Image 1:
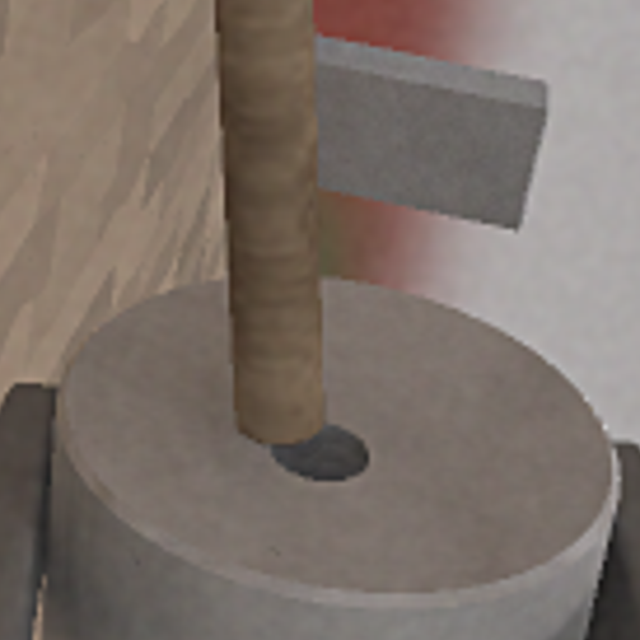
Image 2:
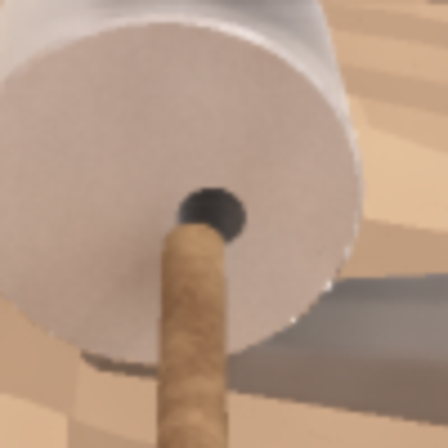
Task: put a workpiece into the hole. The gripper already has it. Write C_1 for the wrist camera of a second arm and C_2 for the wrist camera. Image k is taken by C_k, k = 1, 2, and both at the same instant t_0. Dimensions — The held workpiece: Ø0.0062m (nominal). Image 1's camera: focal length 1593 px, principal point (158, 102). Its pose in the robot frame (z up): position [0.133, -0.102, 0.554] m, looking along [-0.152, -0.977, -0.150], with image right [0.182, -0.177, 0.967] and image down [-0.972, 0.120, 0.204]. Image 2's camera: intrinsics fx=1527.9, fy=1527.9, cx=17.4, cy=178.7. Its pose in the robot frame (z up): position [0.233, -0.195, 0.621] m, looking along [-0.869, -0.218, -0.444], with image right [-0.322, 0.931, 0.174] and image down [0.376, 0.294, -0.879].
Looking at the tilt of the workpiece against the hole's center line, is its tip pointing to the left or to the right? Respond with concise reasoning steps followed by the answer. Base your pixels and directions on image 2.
Tip at (193, 243)
20 mm back along its center line: (192, 383)
If it were straight, that would be at (198, 359)
The difference has a component of 7.9 px to the left
At about 11.15 px/mm, that's 7.9 / 11.15 = 0.7 mm
Its tail end leans asin(0.7 / 20) = 2° that way, so its tip points to the right
Answer: Right
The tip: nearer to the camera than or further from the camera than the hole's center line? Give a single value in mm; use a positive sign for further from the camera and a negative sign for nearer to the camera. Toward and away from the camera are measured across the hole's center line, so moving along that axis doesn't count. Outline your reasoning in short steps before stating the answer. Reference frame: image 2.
Image 2: tip at (193, 243), hole at (211, 218)
Image 1: tip at (279, 426), hole at (319, 450)
Let g be the gap along the axis, d the offset away from image 2's camera, and s the offset to the right in image 2
s ≈ -1.9 mm
In image 2 it looks 2.5 mm out along the axis: 0.5 g + 0.86 d + 0.01 s = 2.5
In image 1 it looks 1.2 mm out along the axis: 0.82 g - 0.13 d - 0.55 s = 1.2
Solving: g = 0.6 mm, d = 2.6 mm
Answer: 2.6
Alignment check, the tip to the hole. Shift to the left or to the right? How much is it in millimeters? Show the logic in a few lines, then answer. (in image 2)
Tip at (193, 243), hole at (211, 218)
Gap along the axis ≈ 0.5 mm
Pushed straight in, it lands at (193, 241)
Its miss has a component of 19.4 px to the left
Scale that way ≈ 9.98 px/mm
Offset = 19.4 / 9.98 = 1.9 mm
Answer: 1.9 mm right
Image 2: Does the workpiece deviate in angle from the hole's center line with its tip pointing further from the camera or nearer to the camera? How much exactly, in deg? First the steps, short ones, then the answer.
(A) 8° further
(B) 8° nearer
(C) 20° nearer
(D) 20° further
If it were straight, the workpiece would be seen about 31° from end-on
It's seen about 39° from end-on
Its tail end leans 39 - 31 = 8° further from the camera, so its tip points nearer to the camera
Answer: B
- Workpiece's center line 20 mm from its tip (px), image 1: (270, 166)
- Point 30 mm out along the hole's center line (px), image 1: (379, 48)
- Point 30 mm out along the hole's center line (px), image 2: (223, 399)
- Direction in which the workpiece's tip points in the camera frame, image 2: [0.10, -0.60, 0.79]
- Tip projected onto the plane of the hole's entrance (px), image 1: (279, 432)
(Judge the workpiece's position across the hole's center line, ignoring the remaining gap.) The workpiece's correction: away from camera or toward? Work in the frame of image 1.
Toward the camera.
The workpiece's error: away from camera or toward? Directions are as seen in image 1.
Away from the camera.
